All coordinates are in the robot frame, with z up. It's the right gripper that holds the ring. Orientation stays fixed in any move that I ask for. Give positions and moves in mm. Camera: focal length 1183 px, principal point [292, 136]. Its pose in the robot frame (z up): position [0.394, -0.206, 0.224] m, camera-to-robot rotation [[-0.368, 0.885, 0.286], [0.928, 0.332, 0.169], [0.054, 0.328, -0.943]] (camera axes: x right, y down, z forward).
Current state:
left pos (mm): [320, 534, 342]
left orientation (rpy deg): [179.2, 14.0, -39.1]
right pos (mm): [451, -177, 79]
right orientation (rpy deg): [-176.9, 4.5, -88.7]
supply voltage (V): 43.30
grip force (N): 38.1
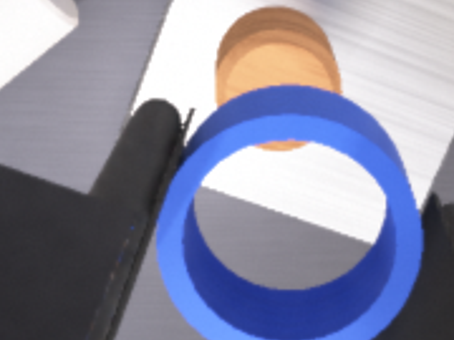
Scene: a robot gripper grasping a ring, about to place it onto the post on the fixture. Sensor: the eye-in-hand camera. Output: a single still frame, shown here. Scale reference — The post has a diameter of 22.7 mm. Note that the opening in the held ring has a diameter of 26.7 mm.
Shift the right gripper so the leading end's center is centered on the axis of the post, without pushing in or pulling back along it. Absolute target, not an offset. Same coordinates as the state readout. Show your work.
Now at [451, -177, 79]
Move by [-1, 0, 0]
x: 451 - 1 = 450
y: -177 + 0 = -177
z: 79 + 0 = 79
=> [450, -177, 79]

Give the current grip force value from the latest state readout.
38.1 N

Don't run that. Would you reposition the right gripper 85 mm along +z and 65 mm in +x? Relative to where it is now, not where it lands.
[65, 0, 85]
